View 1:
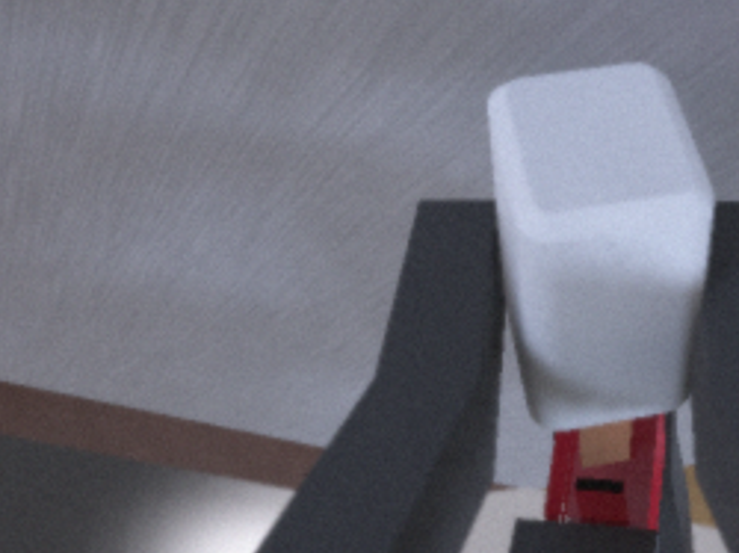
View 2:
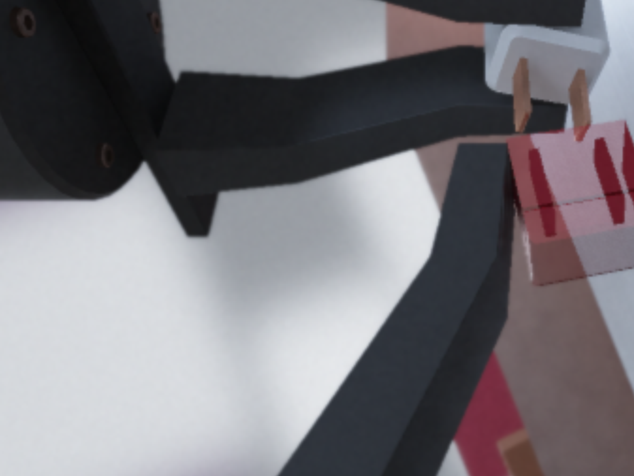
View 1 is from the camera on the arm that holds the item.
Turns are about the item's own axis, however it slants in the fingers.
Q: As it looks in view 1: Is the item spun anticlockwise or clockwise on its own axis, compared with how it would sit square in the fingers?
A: Anticlockwise
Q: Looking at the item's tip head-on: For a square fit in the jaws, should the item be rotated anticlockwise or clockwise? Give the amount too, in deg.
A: 12° anticlockwise
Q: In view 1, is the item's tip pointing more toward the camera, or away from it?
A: Away
